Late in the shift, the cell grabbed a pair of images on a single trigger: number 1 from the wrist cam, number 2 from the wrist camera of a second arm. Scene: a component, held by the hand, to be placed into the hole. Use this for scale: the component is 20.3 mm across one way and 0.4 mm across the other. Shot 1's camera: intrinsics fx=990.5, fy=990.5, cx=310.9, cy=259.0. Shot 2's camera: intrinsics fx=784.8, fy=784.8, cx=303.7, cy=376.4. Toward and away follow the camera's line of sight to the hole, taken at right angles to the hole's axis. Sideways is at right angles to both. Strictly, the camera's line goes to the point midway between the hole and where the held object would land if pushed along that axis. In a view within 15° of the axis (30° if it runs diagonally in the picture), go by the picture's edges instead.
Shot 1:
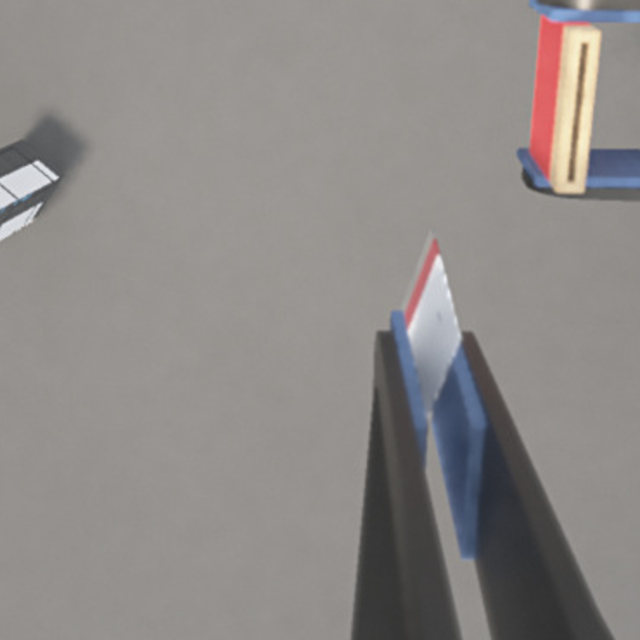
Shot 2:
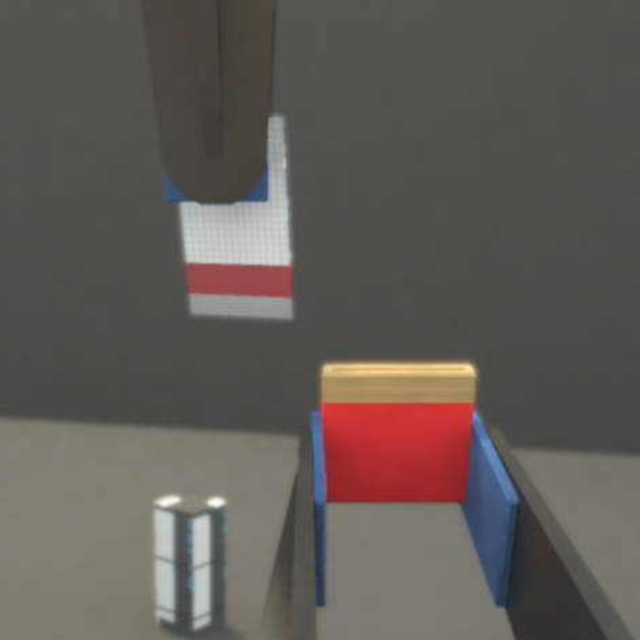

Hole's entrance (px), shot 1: (578, 114)
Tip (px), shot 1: (410, 285)
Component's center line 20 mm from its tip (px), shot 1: (421, 347)
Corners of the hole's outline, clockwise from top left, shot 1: (581, 42), (589, 42), (574, 183), (567, 183)
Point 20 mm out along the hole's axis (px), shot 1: (612, 150)
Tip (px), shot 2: (241, 316)
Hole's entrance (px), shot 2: (398, 368)
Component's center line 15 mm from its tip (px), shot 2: (235, 236)
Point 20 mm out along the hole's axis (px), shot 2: (404, 244)
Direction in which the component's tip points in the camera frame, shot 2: [0.04, 0.93, 0.37]
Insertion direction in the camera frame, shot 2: [0.00, 0.93, 0.36]
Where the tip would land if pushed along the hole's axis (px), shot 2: (241, 324)
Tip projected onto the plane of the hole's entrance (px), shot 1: (410, 281)
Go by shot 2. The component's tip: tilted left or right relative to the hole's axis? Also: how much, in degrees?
2.5° right
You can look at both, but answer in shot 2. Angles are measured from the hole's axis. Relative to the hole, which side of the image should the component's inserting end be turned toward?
Left
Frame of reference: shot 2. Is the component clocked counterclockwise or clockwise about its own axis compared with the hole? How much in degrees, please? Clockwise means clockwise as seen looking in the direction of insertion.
16.7° clockwise
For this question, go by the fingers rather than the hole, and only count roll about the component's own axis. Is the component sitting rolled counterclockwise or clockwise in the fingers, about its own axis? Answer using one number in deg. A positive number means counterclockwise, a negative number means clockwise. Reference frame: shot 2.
-16.6
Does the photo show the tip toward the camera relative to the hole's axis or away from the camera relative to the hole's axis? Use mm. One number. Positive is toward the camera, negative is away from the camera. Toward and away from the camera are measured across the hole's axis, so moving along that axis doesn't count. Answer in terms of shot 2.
-23.2
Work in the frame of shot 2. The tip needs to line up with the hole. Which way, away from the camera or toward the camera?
Toward
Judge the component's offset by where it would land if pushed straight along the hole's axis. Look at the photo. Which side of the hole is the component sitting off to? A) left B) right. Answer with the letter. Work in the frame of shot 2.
A
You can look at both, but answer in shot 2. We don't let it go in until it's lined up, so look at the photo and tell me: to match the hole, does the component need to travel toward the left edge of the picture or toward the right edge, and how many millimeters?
Toward the right edge, 27.2 mm
